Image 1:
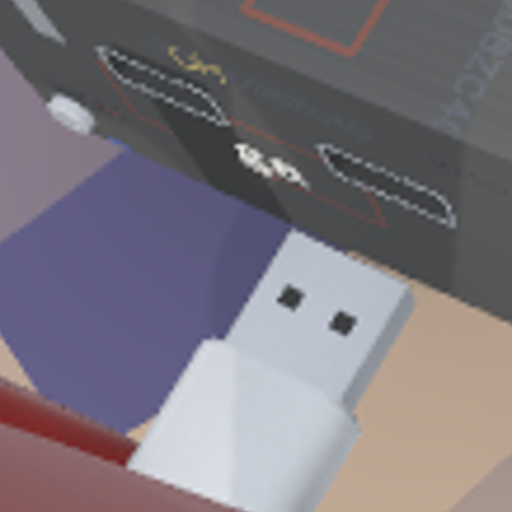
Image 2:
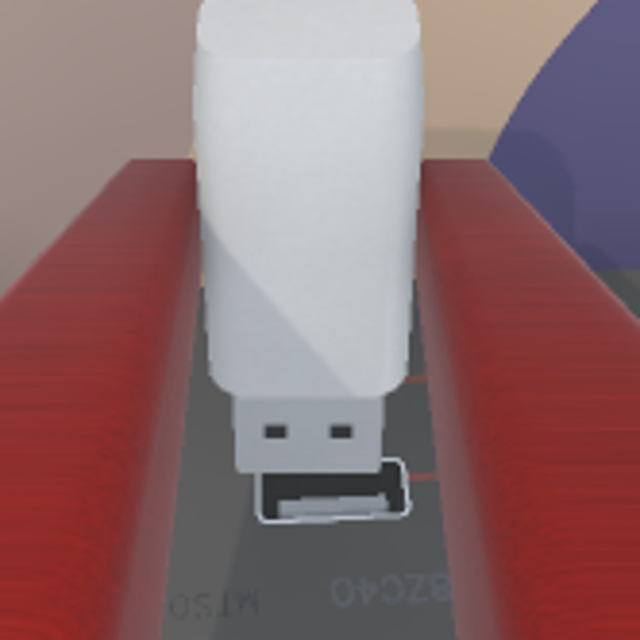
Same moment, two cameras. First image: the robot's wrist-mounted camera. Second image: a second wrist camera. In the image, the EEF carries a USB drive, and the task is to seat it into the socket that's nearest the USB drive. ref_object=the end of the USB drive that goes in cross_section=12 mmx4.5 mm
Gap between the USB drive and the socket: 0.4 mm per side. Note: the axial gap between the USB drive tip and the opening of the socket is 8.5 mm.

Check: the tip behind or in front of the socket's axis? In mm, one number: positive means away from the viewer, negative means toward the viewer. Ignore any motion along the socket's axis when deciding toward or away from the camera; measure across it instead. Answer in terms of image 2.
-1.9

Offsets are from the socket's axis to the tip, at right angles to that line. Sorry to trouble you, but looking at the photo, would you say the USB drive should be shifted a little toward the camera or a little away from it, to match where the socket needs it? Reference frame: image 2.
away

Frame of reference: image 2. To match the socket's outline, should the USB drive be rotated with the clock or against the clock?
against

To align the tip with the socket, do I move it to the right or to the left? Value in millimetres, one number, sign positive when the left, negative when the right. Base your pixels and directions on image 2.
-2.1

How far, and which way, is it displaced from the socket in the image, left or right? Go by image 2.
2.1 mm left

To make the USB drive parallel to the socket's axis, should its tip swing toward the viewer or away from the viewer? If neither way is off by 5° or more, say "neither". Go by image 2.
neither

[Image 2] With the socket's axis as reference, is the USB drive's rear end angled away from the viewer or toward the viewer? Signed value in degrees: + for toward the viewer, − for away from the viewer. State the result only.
0
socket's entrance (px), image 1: [387, 184]
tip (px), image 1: [355, 265]
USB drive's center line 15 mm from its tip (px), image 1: [267, 411]
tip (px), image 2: [308, 450]
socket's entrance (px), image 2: [332, 490]
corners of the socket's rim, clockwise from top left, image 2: [259, 467], [400, 460], [407, 513], [261, 520]
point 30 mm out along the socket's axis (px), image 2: [336, 255]
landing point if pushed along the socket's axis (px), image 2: [308, 509]
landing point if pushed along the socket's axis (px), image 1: [403, 184]
